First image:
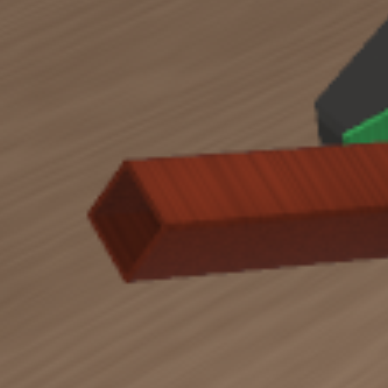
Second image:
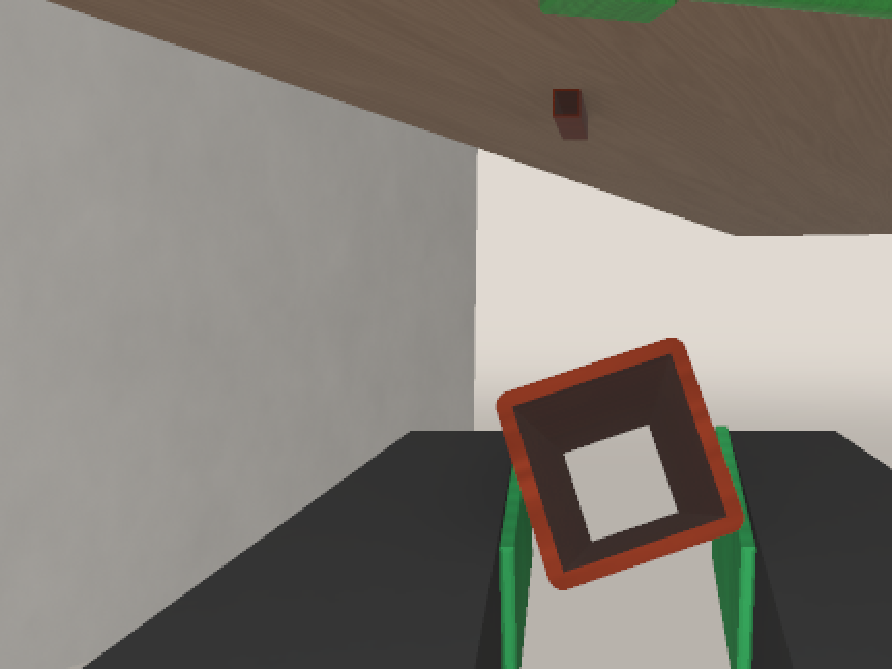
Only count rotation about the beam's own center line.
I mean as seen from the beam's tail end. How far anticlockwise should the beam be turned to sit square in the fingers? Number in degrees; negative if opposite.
-18
